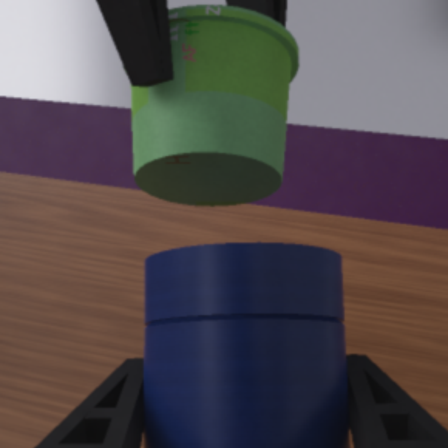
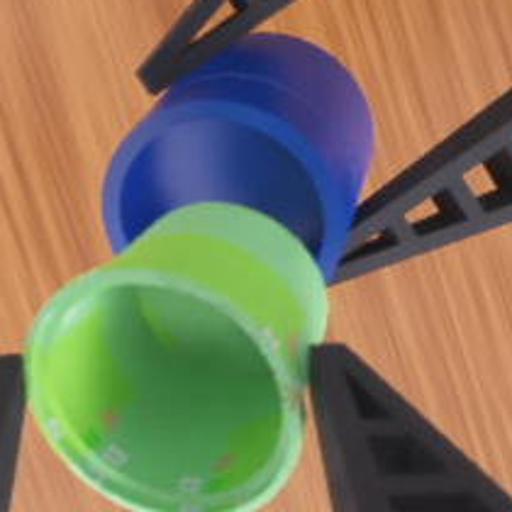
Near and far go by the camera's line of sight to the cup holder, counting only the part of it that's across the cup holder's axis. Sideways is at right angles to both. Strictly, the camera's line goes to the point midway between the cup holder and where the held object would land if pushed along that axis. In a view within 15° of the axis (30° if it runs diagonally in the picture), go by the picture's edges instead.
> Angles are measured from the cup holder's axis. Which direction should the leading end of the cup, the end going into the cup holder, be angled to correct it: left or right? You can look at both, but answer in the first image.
right

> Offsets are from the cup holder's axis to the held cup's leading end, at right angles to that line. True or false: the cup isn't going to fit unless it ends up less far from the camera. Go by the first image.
False

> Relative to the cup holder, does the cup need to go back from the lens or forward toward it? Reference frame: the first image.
Back from the lens, 1 mm.

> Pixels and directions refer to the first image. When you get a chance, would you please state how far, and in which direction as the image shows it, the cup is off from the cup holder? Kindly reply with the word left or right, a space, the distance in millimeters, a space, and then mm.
left 6 mm

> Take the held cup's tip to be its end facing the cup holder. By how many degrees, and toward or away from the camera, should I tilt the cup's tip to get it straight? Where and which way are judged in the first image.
5.4 degrees, away from the camera.
